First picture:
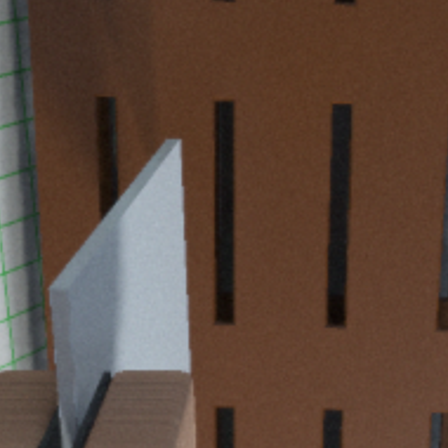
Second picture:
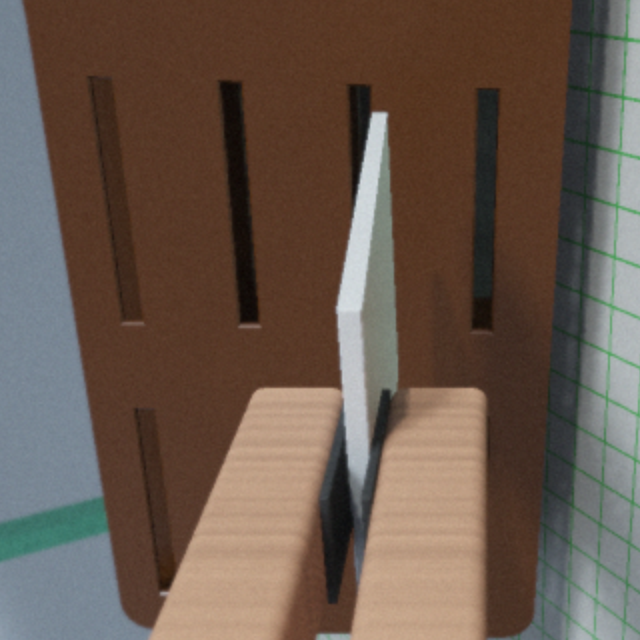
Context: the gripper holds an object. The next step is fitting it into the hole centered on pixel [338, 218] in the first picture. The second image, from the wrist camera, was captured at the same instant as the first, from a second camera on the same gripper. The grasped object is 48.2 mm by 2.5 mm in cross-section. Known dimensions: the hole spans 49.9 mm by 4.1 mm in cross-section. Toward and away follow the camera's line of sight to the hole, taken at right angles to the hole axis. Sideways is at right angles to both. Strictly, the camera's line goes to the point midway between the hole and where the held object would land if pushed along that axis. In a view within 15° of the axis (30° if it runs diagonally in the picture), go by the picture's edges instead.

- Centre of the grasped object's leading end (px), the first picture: (179, 258)
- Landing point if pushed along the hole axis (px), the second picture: (396, 207)
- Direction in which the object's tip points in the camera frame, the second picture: [-0.05, -0.50, 0.87]
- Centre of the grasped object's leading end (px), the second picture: (386, 248)

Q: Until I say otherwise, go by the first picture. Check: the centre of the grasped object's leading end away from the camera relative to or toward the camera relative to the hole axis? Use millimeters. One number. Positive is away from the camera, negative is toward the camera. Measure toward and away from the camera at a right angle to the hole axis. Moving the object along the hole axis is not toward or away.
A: +6.8
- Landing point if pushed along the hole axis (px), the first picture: (192, 221)
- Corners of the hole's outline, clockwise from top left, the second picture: (219, 82), (240, 83), (259, 326), (239, 325)
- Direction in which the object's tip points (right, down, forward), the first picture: [0.05, -0.36, 0.93]

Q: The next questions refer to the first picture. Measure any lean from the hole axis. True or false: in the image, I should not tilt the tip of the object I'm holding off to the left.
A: False

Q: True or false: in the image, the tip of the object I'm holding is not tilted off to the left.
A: True
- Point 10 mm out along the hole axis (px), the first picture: (338, 232)

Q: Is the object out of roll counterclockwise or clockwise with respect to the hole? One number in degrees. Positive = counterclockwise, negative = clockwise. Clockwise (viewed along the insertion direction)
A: +1.6
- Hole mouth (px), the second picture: (240, 211)
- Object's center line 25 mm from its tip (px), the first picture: (156, 300)
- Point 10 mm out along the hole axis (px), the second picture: (230, 225)
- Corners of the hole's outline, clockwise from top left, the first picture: (332, 103), (351, 104), (344, 326), (326, 326)
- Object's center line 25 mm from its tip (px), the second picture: (381, 298)
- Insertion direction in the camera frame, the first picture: [0.00, -0.37, 0.93]
